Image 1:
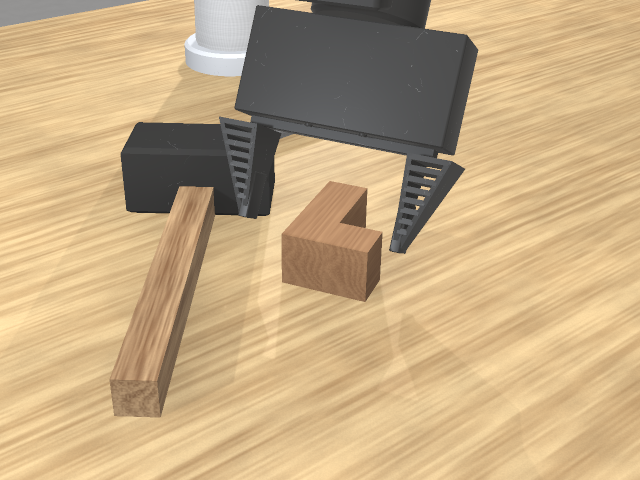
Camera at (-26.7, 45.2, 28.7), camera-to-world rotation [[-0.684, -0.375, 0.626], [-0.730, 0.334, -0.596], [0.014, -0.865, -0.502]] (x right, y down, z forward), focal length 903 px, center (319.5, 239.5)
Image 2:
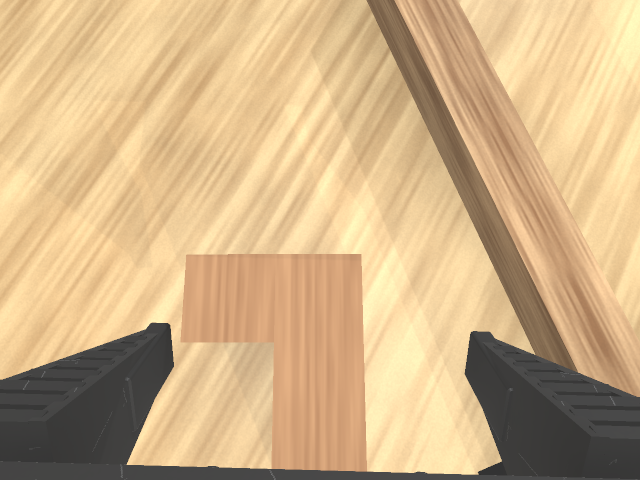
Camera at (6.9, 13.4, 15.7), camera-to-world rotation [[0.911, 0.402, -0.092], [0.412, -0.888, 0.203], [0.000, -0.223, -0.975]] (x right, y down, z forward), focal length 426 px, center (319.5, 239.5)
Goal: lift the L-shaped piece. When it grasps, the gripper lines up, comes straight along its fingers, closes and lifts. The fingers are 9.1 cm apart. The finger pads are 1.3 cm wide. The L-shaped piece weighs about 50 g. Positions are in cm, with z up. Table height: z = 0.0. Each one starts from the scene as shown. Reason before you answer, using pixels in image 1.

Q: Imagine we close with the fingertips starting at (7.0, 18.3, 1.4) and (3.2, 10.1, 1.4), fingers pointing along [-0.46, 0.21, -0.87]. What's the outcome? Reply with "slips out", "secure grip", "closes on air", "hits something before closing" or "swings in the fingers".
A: Open fingertips: (252, 276) and (401, 251)
Their height above the table: 1.4 cm
Way in: clear.
The fingers overlap it by 2.5 cm from their tips.
Width at the pads: 5.4 cm
Once gripped, the pads press on it head-on.
Weight: about 50 g
Center of mass: (332, 240)
The pads can hold that.
Answer: secure grip

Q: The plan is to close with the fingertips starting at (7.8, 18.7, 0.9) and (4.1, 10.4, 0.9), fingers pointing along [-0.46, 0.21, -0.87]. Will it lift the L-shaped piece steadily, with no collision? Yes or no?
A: Open fingertips: (238, 280) and (386, 255)
Their height above the table: 0.9 cm
Way in: clear.
The fingers overlap it by 3.2 cm from their tips.
Width at the pads: 5.2 cm
Once gripped, the pads press on it about 25° from head-on.
Weight: about 50 g
Center of mass: (332, 240)
The pads can hold that.
Answer: Yes
